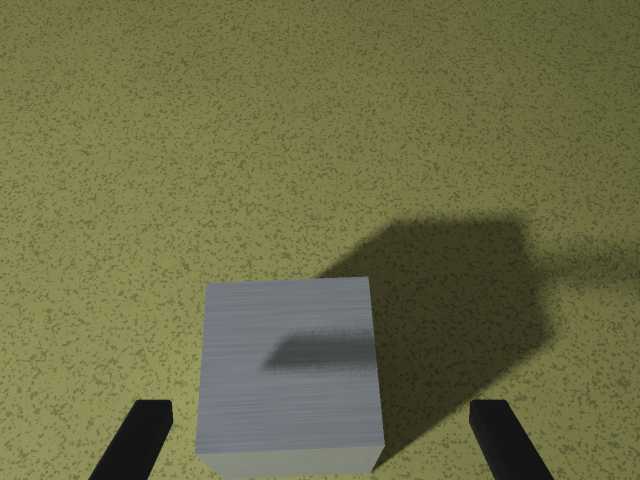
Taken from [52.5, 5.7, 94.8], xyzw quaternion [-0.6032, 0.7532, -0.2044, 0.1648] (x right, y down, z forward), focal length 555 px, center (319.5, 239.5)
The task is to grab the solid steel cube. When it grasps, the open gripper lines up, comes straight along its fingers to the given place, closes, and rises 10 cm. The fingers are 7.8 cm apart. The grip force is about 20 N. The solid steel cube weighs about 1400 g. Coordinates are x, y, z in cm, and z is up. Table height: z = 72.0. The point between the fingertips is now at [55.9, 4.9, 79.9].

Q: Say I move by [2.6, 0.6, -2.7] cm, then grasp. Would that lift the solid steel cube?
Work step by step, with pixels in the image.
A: Open fingertips: [168, 355] and [405, 355]
Their height above the table: 5.2 cm
Way in: clear.
The fingers overlap it by 0.8 cm from their tips.
Width at the pads: 5.6 cm
Once gripped, the pads press on it head-on.
Weight: about 1400 g
Center of mass: [292, 382]
The pads can hold that.
Answer: Yes.
